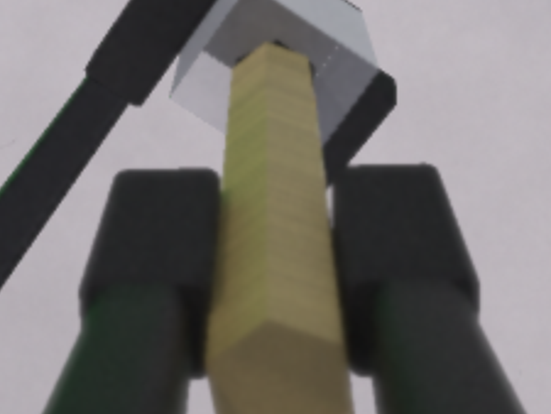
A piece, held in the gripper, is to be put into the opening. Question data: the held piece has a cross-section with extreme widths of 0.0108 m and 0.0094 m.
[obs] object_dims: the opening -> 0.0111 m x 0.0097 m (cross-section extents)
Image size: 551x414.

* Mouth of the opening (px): (273, 83)
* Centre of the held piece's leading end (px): (273, 83)
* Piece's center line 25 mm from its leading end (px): (275, 155)
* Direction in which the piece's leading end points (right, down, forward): [0.02, -0.26, 0.97]
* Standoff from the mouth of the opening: 0.2 mm
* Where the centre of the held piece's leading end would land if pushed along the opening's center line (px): (273, 83)
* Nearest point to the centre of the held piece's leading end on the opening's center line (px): (273, 84)
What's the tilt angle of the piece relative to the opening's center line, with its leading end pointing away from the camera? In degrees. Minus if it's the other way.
0
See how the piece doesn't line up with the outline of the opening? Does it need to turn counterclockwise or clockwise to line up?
clockwise
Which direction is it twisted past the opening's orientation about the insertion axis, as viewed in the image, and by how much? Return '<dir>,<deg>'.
counterclockwise,14
